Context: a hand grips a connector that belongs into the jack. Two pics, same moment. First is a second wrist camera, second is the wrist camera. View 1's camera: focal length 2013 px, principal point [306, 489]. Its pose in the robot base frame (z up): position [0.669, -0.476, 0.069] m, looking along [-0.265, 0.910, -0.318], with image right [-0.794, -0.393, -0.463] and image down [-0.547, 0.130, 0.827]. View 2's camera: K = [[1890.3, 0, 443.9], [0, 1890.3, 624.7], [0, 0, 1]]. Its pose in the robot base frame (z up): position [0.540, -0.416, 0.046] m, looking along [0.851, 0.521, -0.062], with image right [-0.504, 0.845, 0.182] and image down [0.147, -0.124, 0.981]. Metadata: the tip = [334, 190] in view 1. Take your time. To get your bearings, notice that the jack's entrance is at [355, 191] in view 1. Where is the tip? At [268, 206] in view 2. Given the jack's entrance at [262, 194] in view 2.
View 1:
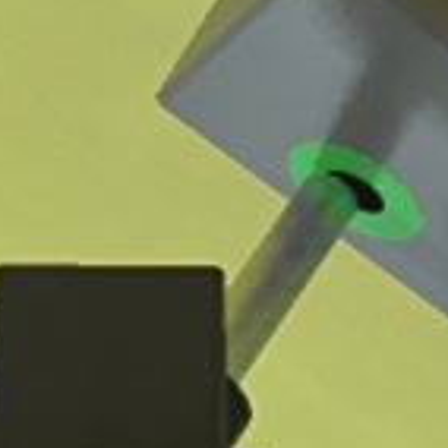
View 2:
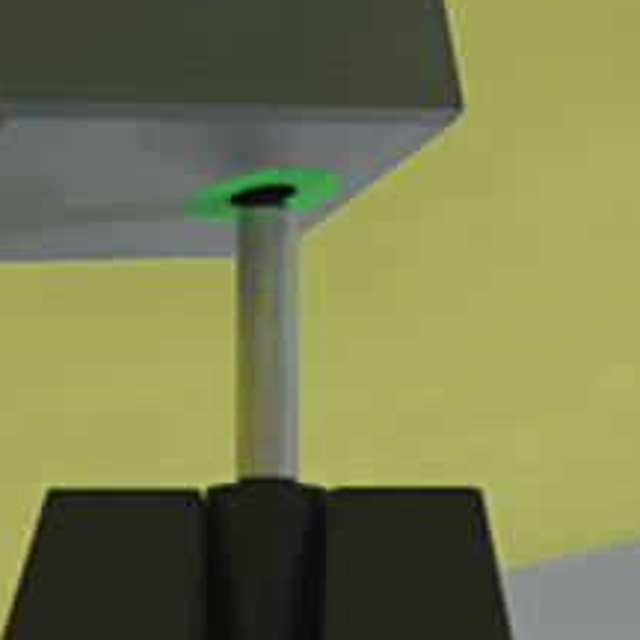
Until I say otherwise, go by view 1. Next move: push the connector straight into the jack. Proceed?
Not yet. Tilt the connector's back end 3 degrees to the right and 10 degrees away from the viewer, pivoting on its tip. Shift the connector 1.2 mm to the right and 0.6 mm toward the viewer. Then slide it straight in.
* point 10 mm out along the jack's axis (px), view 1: [283, 314]
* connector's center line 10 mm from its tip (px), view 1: [260, 297]
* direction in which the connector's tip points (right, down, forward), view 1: [0.47, -0.74, 0.48]
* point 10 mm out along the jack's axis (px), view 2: [290, 350]
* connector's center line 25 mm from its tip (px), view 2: [266, 601]
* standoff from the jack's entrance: 0.4 mm
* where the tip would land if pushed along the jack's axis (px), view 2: [266, 200]
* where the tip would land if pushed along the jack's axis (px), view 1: [337, 185]
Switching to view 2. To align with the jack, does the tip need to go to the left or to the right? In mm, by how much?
left, 0.2 mm
